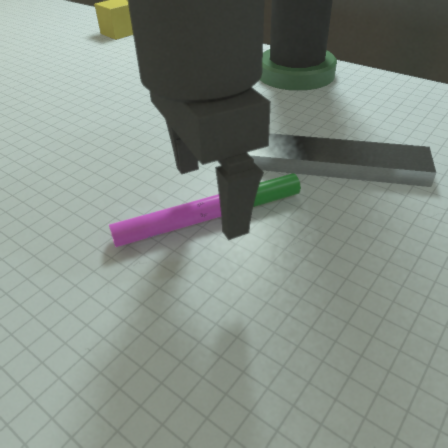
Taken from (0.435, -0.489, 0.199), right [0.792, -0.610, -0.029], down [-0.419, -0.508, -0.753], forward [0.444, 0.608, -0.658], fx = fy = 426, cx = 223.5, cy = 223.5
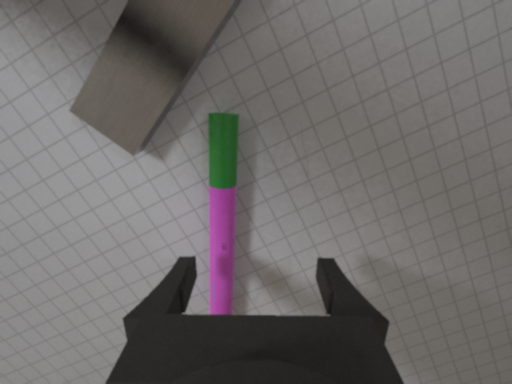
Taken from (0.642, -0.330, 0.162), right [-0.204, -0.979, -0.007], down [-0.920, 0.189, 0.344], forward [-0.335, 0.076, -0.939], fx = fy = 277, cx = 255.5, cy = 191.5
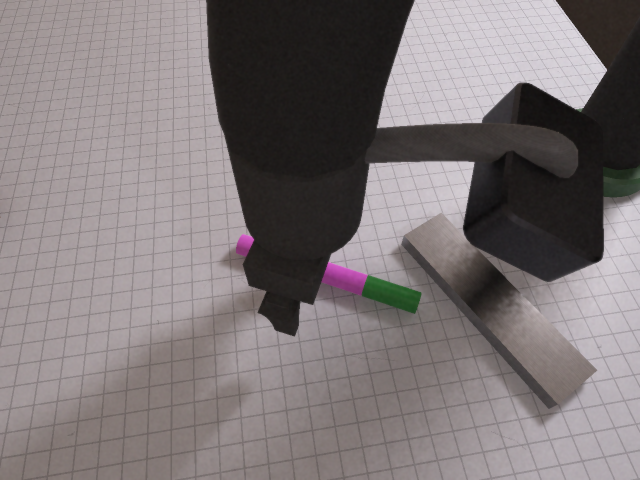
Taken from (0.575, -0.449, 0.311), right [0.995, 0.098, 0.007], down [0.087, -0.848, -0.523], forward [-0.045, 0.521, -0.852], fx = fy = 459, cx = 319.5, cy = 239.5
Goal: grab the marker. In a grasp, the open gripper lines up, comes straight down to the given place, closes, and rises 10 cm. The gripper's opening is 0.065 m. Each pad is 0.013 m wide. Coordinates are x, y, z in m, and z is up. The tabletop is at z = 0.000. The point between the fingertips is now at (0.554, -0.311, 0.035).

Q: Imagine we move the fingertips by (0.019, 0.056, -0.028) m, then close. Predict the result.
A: A finger hits the marker on the way in.
